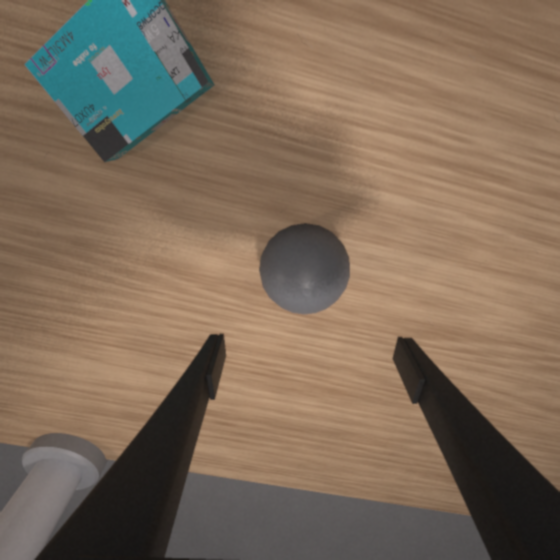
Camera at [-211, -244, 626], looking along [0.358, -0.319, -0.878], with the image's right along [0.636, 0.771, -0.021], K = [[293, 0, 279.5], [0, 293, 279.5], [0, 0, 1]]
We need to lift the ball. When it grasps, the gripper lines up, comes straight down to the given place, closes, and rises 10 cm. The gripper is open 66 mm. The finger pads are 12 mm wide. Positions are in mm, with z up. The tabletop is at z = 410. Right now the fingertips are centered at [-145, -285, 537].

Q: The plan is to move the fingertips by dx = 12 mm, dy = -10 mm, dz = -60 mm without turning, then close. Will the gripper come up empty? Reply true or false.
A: true

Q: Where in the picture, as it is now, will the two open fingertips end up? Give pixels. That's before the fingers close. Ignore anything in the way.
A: [246, 298] and [356, 299]

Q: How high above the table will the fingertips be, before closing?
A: 67 mm

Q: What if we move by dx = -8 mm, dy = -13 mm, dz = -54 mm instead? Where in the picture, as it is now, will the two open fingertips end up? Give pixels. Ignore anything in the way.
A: [217, 282] and [335, 284]

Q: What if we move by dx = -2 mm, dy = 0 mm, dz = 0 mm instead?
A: [221, 341] and [392, 344]

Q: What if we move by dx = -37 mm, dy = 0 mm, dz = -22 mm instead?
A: [173, 254] and [332, 256]

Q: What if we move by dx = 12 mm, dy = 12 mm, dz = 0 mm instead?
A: [268, 348] and [436, 351]
